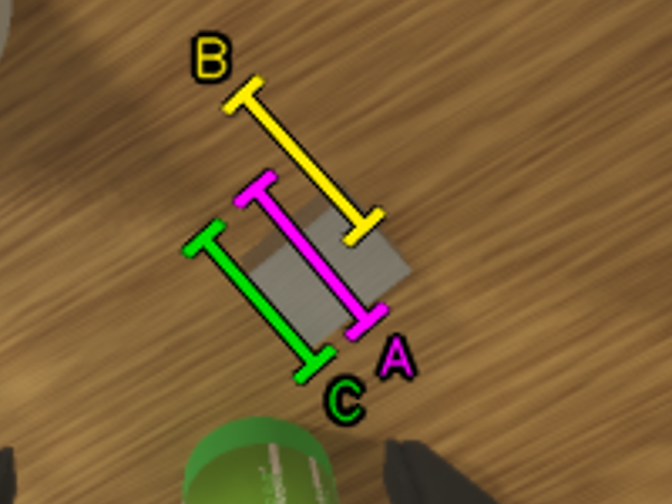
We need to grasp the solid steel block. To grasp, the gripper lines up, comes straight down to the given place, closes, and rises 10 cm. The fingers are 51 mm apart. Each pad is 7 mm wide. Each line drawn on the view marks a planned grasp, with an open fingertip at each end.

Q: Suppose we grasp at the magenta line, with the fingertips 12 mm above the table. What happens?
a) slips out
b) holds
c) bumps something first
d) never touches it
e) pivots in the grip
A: b
